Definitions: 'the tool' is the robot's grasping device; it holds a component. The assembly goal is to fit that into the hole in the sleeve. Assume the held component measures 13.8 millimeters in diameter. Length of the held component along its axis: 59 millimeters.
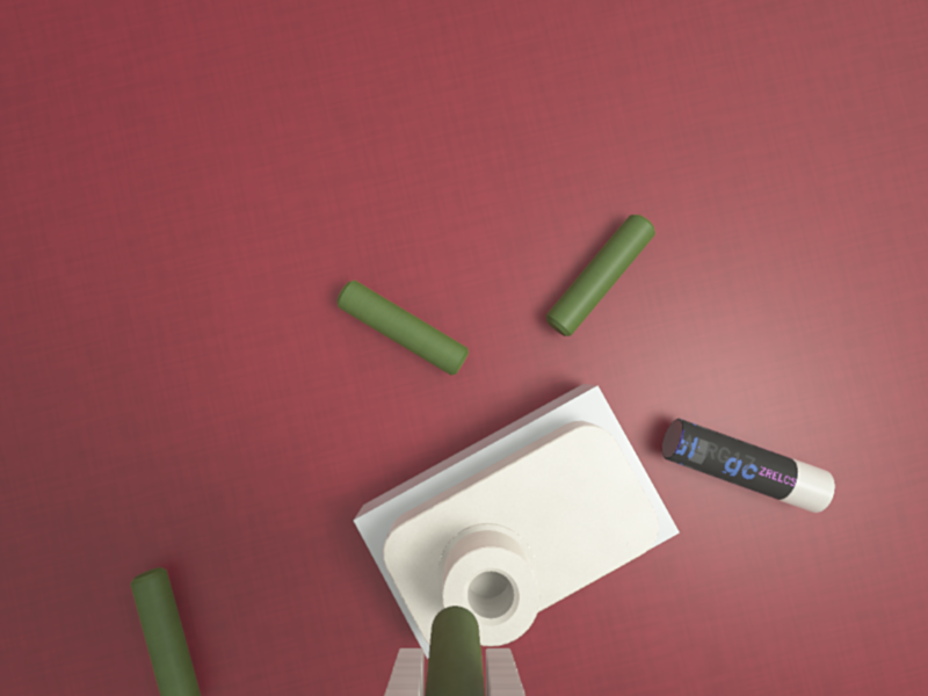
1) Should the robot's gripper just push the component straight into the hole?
Not yet. Move the component 11.6 mm right. Then slide it straight in.
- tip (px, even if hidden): (455, 627)
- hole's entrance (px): (491, 596)
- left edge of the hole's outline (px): (467, 598)
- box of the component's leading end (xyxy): [437, 609, 473, 645]
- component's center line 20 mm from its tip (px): (455, 663)
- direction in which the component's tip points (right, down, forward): [0.00, 0.04, 1.00]
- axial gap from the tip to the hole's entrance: 20.0 mm
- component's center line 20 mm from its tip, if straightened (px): (455, 663)
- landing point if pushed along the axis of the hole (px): (455, 599)
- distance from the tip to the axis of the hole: 11.6 mm
